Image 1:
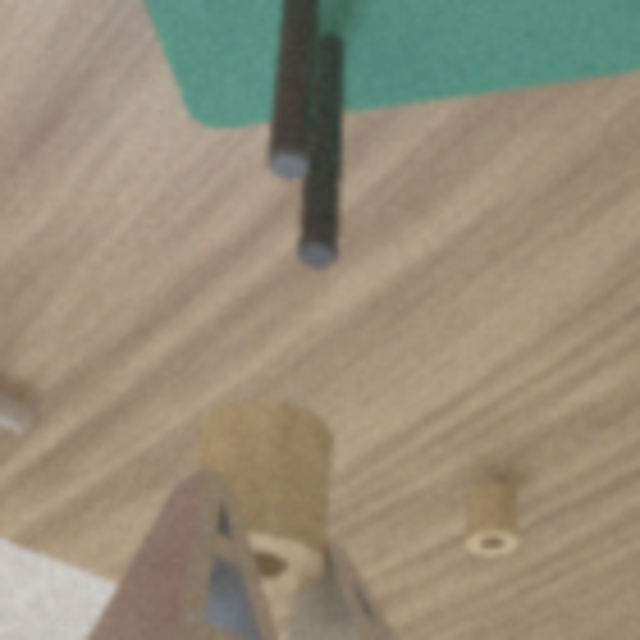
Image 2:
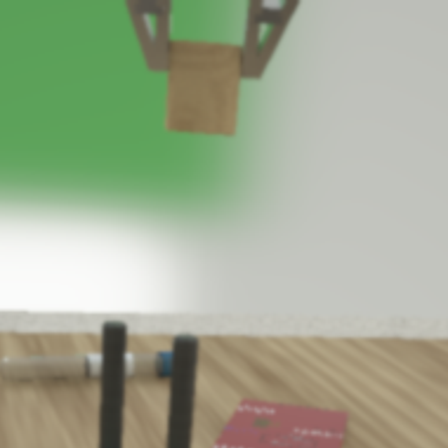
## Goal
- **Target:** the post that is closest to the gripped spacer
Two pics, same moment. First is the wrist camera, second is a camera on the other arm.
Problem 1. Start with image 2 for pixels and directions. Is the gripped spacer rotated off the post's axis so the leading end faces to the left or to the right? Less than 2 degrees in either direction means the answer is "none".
none
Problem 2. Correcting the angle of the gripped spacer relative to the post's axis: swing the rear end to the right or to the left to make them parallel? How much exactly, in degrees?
0 degrees
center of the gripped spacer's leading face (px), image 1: (267, 434)
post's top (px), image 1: (288, 167)
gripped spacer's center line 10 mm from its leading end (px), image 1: (258, 508)
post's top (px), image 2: (186, 336)
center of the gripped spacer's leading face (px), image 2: (200, 132)
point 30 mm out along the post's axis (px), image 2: (195, 203)
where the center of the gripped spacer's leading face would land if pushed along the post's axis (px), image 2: (186, 336)
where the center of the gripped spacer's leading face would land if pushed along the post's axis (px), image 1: (291, 165)
